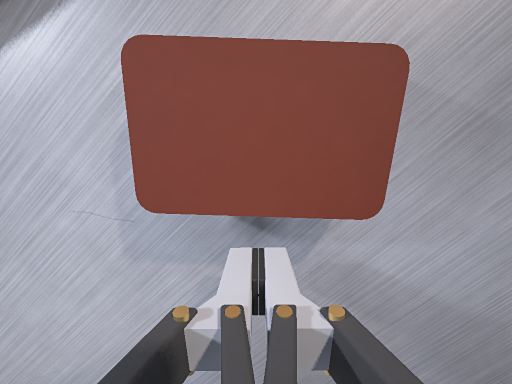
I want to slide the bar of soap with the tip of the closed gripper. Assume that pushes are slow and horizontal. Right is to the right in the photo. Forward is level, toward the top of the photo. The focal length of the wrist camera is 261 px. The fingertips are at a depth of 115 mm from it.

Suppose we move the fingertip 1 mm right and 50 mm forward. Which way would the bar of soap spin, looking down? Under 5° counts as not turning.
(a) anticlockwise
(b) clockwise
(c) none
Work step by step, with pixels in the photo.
The push goes from (258, 264) to (260, 150).
In the photo, it goes mostly up.
The center of mass is at (262, 133).
The push's line passes through the center of mass.
Pushing up, through the center of mass, slides it with almost no turn.
Answer: c

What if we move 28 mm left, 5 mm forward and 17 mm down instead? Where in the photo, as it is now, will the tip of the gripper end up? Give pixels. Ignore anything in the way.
(201, 236)

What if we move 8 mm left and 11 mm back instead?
(241, 285)

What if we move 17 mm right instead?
(296, 264)

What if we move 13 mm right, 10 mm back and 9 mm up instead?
(288, 298)
